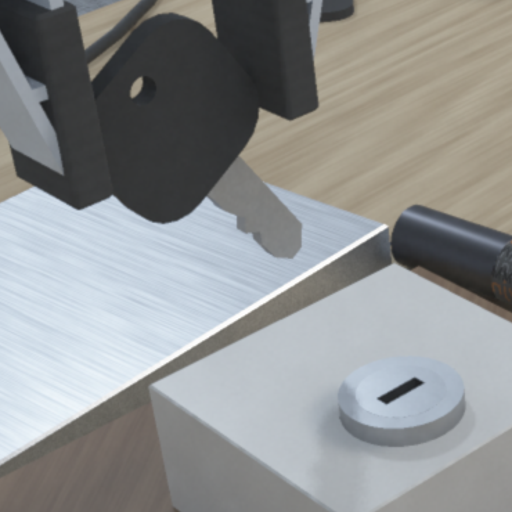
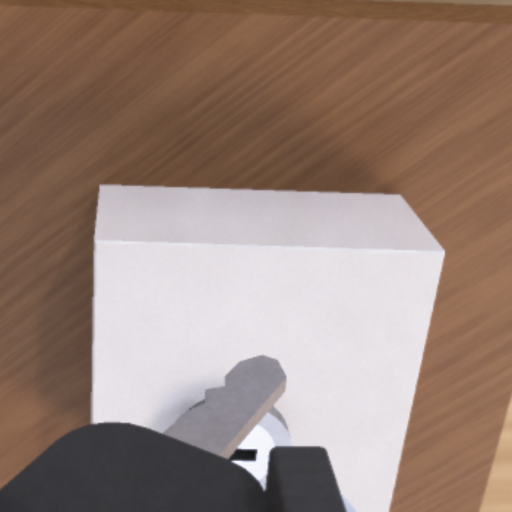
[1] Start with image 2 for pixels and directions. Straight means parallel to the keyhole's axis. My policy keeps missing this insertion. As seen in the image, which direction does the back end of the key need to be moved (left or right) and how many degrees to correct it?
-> Right, 31.9 degrees

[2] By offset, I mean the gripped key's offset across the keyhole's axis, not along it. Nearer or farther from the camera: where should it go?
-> farther

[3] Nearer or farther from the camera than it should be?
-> nearer

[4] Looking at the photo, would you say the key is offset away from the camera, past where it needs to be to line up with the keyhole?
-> No

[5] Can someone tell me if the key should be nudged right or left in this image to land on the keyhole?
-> It should be nudged left.

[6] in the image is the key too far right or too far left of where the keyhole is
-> too far right
